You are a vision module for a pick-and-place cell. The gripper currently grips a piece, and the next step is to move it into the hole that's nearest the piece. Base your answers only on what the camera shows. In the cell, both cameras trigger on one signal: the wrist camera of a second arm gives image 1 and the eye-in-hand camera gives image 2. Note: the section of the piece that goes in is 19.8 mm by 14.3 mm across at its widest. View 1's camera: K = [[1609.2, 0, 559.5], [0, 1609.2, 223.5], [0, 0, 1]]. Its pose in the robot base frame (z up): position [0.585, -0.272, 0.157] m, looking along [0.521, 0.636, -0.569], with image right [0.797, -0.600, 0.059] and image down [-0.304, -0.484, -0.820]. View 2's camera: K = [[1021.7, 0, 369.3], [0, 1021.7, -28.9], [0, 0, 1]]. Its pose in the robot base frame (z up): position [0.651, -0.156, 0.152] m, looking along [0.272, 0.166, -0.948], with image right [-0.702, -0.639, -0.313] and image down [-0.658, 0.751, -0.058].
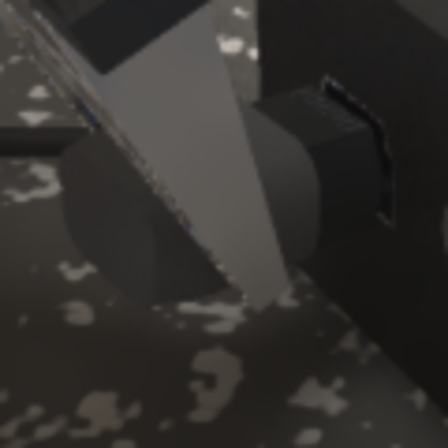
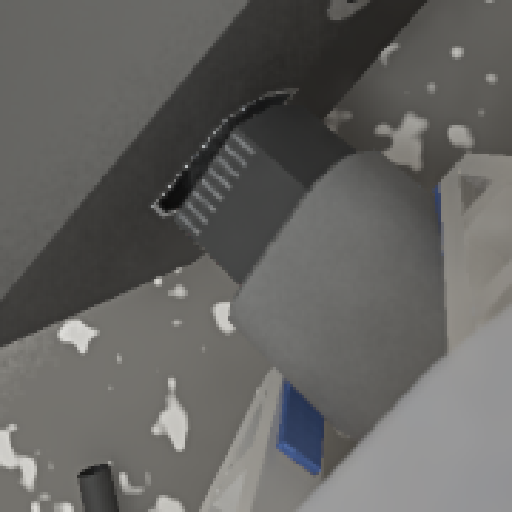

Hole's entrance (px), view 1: (354, 146)
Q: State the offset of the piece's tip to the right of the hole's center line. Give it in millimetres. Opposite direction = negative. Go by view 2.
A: -0.1
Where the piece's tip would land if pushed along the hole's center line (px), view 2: (219, 154)
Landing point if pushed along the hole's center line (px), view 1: (354, 145)
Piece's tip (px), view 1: (339, 150)
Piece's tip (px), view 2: (232, 167)
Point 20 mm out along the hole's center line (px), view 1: (225, 187)
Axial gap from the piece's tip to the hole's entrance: 2.4 mm
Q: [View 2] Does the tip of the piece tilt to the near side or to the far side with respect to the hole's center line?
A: Far side
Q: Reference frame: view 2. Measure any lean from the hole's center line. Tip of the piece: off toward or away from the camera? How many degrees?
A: Away, 7°
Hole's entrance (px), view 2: (220, 154)
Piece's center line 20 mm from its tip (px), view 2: (350, 275)
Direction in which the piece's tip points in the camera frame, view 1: [0.72, -0.29, 0.63]
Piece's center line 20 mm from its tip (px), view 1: (217, 190)
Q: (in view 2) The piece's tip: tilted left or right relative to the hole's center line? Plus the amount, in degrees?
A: 4° left
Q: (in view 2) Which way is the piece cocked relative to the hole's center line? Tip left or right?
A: Left
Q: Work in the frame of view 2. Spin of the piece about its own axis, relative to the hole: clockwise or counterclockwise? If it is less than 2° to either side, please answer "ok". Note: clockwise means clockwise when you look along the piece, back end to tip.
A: ok
